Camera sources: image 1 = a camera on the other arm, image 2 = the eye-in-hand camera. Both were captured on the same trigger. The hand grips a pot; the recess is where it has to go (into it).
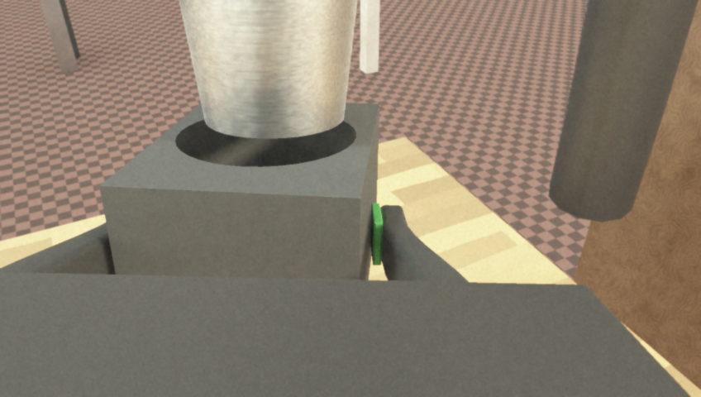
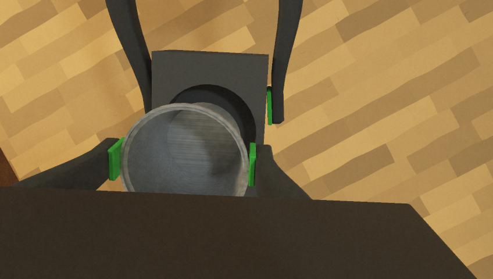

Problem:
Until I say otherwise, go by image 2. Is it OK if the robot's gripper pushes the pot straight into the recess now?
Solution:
Yes. It's lined up and straight, so guide it straight in.
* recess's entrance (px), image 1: (267, 134)
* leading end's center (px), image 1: (275, 116)
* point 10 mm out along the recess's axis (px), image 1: (265, 96)
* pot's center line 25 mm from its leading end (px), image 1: (270, 17)
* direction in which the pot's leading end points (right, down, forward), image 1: [-0.01, 0.91, 0.41]
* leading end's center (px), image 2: (203, 140)
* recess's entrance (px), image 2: (208, 132)
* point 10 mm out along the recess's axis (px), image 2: (204, 137)
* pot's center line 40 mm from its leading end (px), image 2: (186, 164)
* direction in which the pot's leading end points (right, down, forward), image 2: [0.06, -0.23, 0.97]
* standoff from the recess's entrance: 4.0 mm
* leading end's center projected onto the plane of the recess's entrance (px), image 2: (204, 138)
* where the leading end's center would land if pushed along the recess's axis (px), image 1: (276, 131)
